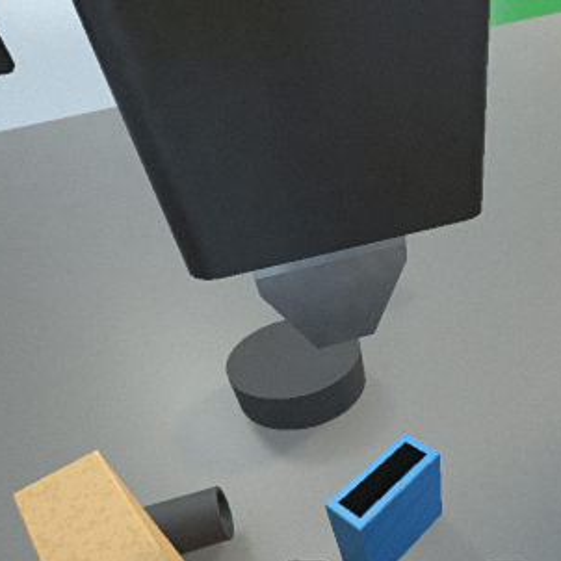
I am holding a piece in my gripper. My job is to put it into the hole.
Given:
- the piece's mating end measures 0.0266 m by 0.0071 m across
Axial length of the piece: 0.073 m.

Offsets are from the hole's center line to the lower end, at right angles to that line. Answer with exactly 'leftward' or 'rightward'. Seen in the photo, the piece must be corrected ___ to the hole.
rightward
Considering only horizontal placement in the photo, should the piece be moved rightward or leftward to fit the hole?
It should be moved rightward.
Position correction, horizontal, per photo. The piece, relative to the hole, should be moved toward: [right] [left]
Right
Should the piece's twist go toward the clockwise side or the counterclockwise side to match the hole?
counterclockwise
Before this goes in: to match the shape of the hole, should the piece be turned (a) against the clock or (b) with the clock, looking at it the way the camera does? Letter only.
a
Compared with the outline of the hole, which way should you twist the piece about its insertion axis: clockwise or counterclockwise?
Twist it counterclockwise.
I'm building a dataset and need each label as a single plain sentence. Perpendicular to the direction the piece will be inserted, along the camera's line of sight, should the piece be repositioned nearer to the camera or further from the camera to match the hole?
It should be repositioned further from the camera.
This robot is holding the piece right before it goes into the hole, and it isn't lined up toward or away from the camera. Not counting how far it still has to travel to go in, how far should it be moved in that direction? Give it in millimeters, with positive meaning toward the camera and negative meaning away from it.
-2 mm
